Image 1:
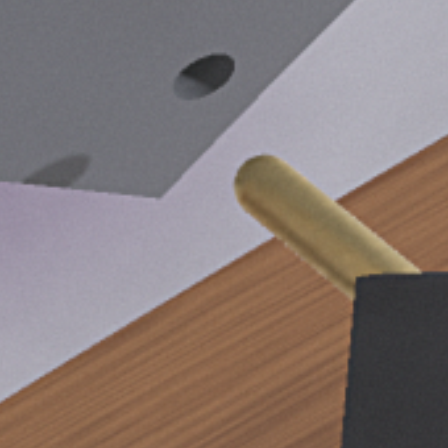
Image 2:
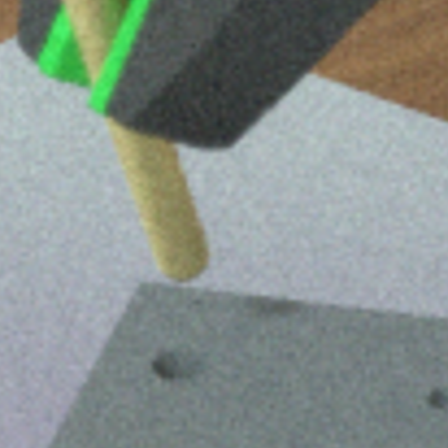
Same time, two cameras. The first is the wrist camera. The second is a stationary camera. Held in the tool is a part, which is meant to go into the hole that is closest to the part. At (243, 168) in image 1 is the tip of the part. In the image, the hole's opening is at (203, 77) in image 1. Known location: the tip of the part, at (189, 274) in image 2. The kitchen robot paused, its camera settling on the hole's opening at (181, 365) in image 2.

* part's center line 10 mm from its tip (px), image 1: (326, 236)
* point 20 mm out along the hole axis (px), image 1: (301, 252)
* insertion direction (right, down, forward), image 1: [-0.47, -0.82, 0.33]
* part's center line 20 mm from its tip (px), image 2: (135, 118)
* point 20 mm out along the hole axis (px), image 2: (180, 188)
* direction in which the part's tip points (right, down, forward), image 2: [0.21, 0.66, 0.72]
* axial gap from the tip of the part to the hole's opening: 10.3 mm
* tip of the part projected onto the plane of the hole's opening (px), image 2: (189, 363)
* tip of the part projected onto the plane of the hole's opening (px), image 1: (194, 80)
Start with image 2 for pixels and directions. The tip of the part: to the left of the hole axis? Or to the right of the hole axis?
right
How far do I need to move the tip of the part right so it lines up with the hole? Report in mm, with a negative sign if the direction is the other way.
-0.8
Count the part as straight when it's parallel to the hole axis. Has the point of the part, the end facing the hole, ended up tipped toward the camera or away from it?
Away from it
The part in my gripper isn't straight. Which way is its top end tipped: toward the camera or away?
Toward the camera.
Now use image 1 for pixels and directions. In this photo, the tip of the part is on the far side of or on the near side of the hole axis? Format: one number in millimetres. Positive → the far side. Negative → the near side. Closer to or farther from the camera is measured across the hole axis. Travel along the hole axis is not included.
-0.3
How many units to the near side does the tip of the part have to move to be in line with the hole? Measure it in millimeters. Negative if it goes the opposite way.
-0.3
